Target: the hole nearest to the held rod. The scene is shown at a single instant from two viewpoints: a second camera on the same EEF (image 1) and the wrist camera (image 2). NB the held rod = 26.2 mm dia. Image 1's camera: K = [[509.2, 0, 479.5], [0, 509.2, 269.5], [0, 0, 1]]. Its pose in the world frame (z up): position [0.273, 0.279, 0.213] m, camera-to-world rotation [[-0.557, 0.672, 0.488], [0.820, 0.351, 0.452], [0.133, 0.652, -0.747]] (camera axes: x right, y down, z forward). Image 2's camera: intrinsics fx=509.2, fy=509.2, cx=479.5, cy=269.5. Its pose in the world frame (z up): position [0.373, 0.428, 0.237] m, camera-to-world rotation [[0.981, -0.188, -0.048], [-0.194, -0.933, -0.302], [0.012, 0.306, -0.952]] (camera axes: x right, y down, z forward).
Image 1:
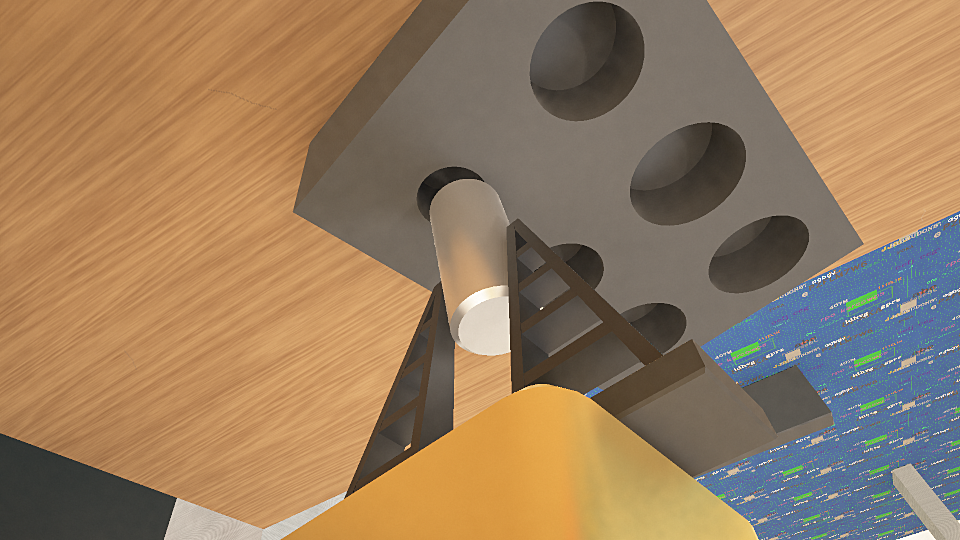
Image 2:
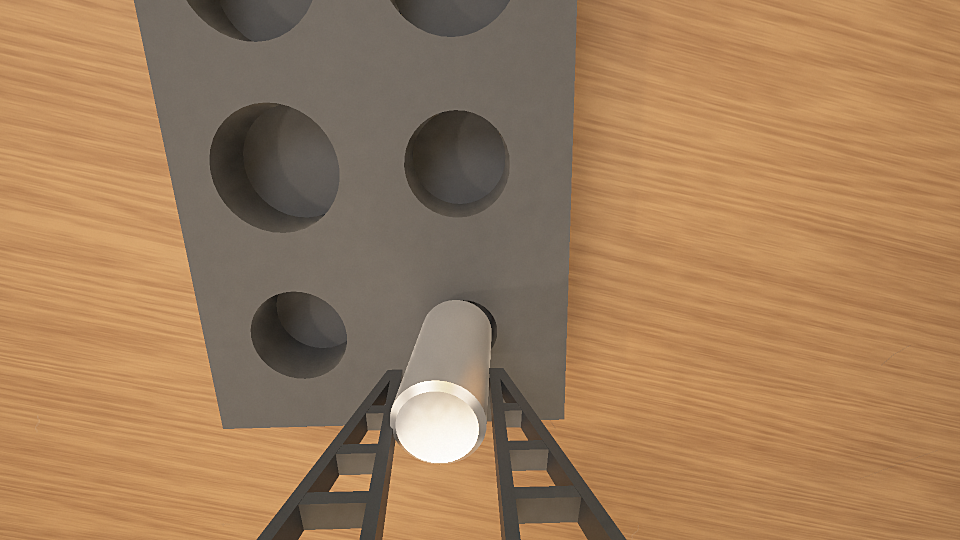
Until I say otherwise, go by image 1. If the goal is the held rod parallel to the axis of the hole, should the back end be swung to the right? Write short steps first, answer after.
Tip at [464, 208]
50 mm back along its center line: [490, 298]
If it were straight, that would be at [483, 304]
The difference has a component of 7.6 px to the right
At about 3.45 px/mm, that's 7.6 / 3.45 = 2.2 mm
Its back end leans asin(2.2 / 50) = 3° that way, so its tip points to the left
=> no
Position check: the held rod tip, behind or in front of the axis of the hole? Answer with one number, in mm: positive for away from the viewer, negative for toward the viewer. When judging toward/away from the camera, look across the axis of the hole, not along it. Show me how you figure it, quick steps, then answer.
Image 1: tip at [464, 208], hole at [452, 198]
Image 2: tip at [457, 330], hole at [463, 331]
Let g be the gap along the axis, d the offset away from image 1's camera, and s the offset to the right in image 1
s ≈ 3.7 mm
In image 1 it looks 4.1 mm out along the axis: 0.55 g + 0.84 d - 0.01 s = 4.1
In image 2 it looks -0.6 mm out along the axis: 0.42 g - 0.75 d - 0.51 s = -0.6
Solving: g = 5.5 mm, d = 1.3 mm
=> 1.3
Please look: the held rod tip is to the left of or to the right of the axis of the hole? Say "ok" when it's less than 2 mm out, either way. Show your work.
Tip at [464, 208], hole at [452, 198]
Gap along the axis ≈ 5.6 mm
Pushed straight in, it lands at [463, 199]
Its miss has a component of 9.9 px to the right
Scale that way ≈ 2.69 px/mm
Offset = 9.9 / 2.69 = 3.7 mm
=> right
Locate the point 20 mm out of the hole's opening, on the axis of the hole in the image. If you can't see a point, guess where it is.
[458, 230]
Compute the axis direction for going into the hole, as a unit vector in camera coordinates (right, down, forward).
[-0.13, -0.65, 0.75]
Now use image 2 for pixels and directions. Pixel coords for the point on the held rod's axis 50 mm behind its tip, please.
[442, 403]
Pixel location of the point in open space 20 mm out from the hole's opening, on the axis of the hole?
[462, 355]
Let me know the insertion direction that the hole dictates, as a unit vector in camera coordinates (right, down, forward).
[-0.01, -0.31, 0.95]
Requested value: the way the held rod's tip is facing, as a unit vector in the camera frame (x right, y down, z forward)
[0.05, -0.31, 0.95]
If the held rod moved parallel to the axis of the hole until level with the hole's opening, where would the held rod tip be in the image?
[457, 324]
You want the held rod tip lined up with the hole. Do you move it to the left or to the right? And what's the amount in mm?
right, 2.3 mm
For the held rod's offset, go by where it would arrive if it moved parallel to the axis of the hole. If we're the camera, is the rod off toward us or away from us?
toward us
